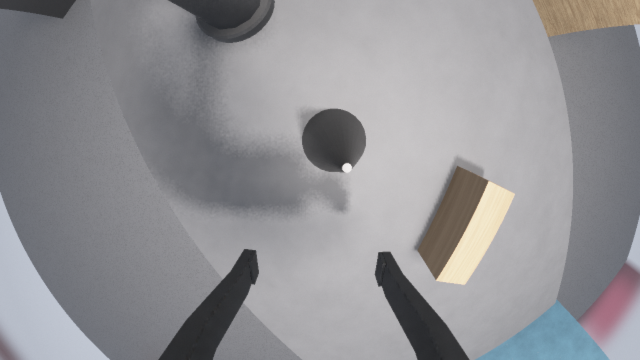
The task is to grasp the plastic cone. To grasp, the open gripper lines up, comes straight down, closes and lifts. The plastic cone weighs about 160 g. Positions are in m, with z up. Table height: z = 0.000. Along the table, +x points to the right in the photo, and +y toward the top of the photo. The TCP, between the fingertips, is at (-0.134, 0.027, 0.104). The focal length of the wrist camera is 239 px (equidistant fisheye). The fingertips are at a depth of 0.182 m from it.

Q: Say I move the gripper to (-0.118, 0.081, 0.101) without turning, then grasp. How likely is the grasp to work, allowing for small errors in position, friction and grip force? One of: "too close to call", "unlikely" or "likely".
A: unlikely

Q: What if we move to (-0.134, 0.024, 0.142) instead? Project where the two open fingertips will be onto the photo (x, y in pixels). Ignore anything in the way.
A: (246, 296) and (386, 298)

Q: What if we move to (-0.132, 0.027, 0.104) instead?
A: (259, 261) and (378, 263)

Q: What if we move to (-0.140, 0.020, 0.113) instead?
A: (249, 274) and (370, 277)

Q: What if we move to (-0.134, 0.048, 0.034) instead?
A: (271, 205) and (364, 206)

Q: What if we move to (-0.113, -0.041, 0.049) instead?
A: (294, 281) and (377, 281)

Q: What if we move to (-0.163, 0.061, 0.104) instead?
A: (217, 223) and (342, 228)

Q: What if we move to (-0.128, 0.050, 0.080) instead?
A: (267, 224) and (379, 225)

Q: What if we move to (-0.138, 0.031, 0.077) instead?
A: (259, 240) and (366, 243)
